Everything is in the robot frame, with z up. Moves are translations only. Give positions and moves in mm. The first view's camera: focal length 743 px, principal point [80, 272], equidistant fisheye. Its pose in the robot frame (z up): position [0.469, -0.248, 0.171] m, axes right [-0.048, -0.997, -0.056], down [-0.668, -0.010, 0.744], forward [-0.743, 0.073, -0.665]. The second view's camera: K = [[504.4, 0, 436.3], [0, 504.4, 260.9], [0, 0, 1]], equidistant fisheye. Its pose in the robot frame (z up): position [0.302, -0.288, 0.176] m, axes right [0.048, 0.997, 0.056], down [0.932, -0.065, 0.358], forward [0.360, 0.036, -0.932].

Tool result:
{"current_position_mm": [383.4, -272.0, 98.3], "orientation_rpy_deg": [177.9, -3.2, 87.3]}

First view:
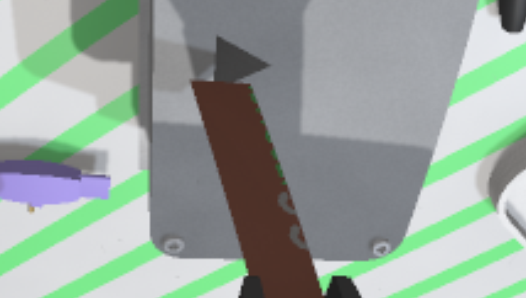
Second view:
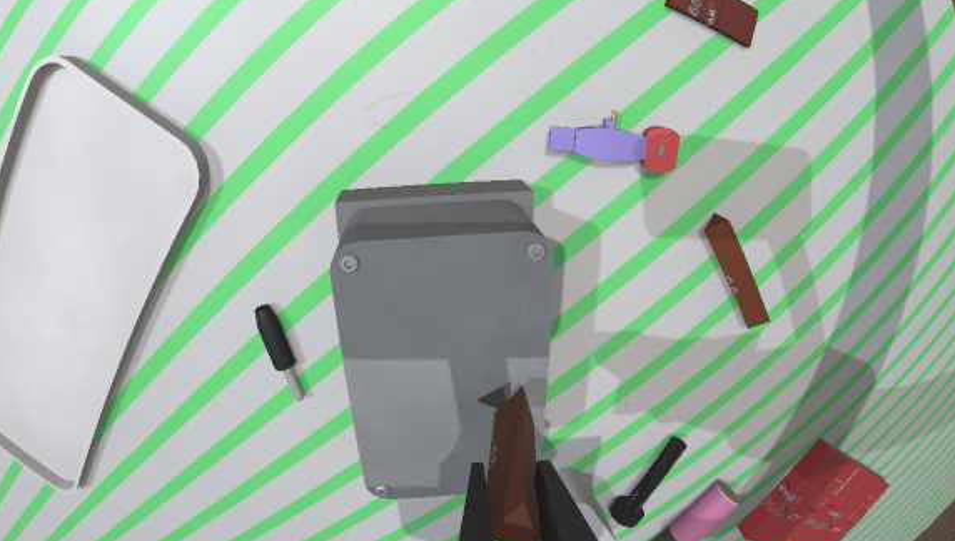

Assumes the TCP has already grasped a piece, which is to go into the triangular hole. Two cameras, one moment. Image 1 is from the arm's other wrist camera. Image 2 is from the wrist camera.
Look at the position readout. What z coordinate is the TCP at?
98.3 mm
